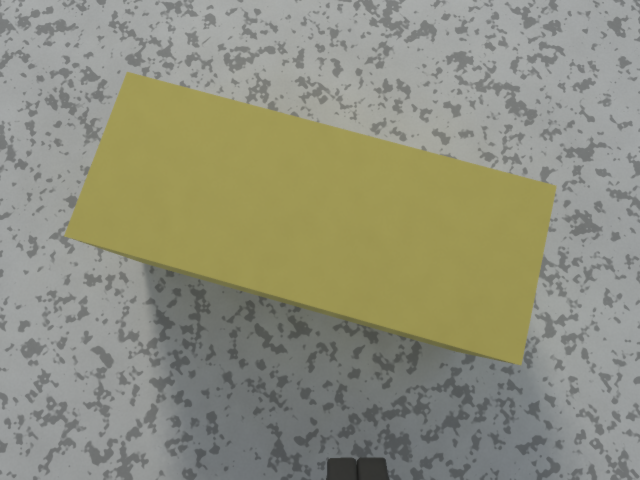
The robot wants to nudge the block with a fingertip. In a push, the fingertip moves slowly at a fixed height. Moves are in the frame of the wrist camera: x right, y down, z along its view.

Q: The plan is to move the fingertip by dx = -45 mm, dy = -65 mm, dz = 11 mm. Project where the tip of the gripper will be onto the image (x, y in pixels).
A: (199, 223)

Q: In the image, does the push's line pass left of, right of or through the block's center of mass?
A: Left of it

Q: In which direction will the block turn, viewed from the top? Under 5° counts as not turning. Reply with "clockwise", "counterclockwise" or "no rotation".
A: clockwise
